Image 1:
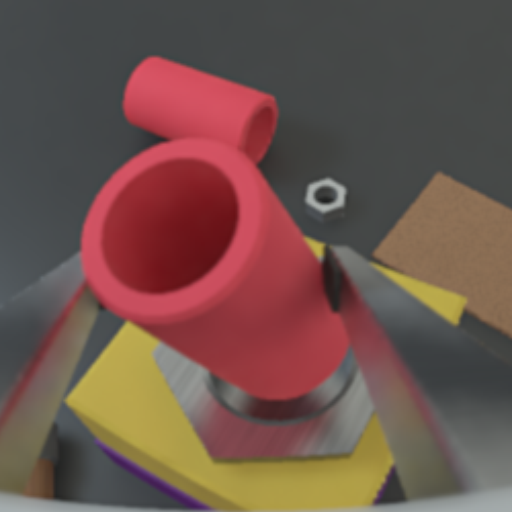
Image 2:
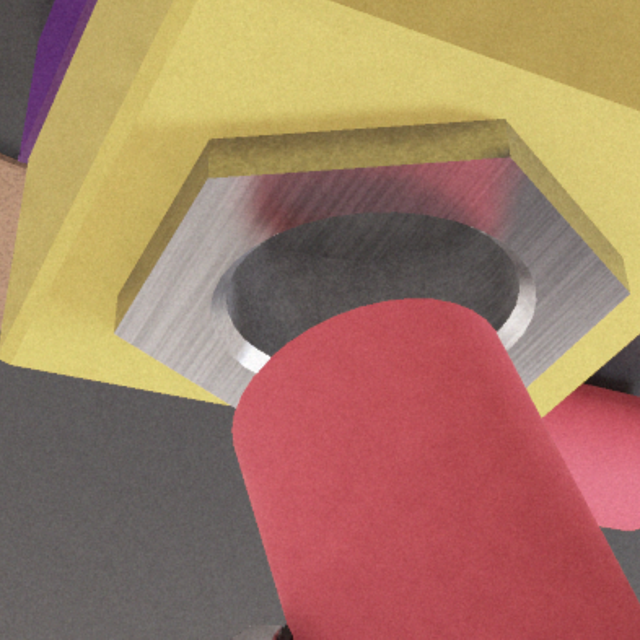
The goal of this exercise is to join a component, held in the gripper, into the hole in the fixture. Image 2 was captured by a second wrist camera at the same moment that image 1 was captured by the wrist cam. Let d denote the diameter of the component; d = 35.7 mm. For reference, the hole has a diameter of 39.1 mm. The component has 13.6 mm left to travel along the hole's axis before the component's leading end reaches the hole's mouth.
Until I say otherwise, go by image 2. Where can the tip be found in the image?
(372, 401)
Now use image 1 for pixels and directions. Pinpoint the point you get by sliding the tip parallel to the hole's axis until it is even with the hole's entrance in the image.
(282, 352)
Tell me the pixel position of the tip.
(281, 330)
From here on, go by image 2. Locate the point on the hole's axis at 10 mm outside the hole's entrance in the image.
(379, 378)
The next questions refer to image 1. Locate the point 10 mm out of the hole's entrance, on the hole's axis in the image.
(277, 335)
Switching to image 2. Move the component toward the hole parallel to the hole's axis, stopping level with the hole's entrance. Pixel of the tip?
(368, 312)
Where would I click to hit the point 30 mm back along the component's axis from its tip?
(456, 605)
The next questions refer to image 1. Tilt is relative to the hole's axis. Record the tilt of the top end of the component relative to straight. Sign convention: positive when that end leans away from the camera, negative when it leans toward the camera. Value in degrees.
-7.3°
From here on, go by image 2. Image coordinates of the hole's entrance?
(375, 313)
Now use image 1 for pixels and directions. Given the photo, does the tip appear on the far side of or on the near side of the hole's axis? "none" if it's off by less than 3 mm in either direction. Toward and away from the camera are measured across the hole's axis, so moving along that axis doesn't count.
none
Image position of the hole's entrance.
(279, 351)
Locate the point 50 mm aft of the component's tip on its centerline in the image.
(201, 256)
